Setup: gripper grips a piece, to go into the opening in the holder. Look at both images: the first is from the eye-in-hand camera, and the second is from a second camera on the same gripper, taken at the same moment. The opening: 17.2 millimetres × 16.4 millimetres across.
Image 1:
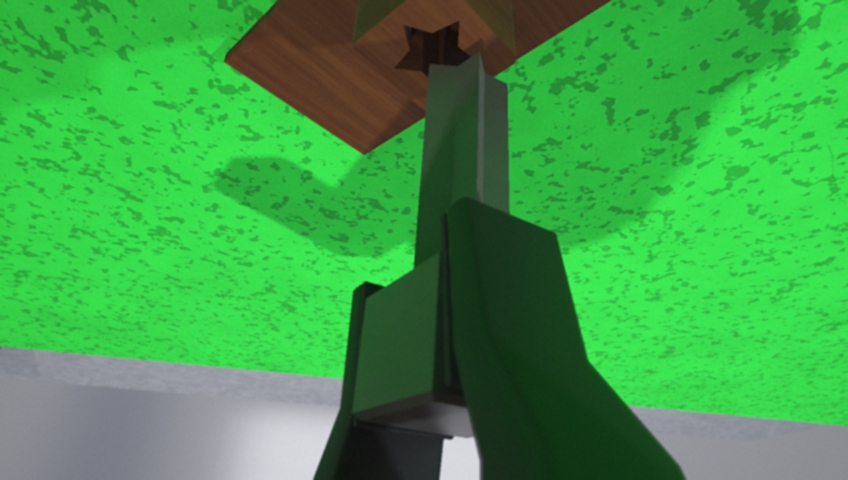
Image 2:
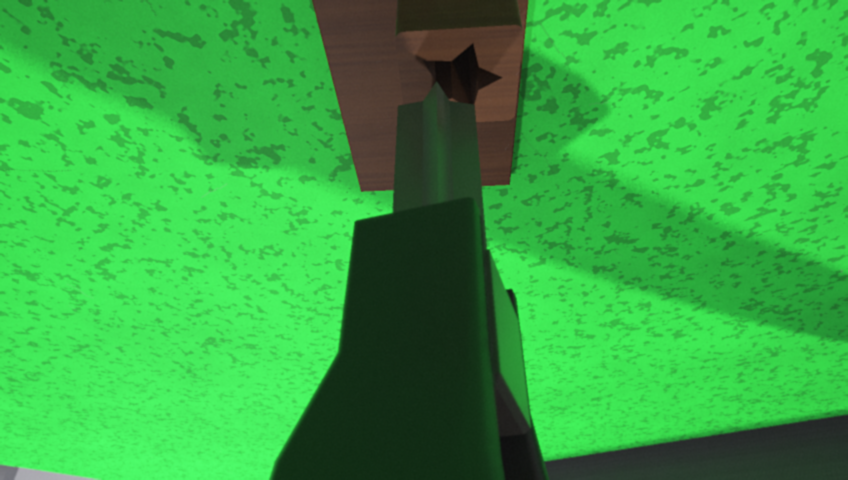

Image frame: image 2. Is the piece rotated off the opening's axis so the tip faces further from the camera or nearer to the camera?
further

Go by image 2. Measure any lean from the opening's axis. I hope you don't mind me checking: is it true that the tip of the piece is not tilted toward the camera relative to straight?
Yes

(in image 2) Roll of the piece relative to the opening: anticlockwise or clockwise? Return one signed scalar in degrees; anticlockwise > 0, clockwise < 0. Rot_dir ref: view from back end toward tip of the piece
15

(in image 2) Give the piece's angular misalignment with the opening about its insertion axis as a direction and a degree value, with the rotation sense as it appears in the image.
anticlockwise 15 deg

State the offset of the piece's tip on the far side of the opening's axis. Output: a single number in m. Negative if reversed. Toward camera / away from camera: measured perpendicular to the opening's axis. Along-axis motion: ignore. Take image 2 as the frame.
0.003

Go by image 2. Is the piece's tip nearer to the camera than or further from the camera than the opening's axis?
further

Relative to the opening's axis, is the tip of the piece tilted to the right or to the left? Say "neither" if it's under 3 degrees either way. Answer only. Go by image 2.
neither

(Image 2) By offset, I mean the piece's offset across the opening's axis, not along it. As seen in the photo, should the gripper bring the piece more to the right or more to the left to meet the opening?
It should bring it more to the right.

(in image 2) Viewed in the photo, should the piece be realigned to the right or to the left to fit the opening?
Right
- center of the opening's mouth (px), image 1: (434, 54)
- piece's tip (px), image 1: (464, 82)
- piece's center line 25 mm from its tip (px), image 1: (461, 189)
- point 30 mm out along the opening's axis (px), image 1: (431, 175)
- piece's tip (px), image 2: (436, 114)
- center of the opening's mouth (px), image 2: (459, 79)
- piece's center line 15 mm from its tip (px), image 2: (437, 165)
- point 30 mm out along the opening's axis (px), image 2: (466, 190)
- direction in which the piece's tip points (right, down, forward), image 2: [0.00, -0.80, 0.60]
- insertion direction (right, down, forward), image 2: [0.00, -0.83, 0.56]
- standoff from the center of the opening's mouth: 0.006 m
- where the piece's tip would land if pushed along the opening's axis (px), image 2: (435, 94)
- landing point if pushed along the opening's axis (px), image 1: (464, 60)

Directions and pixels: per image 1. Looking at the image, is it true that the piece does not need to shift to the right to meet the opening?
Yes
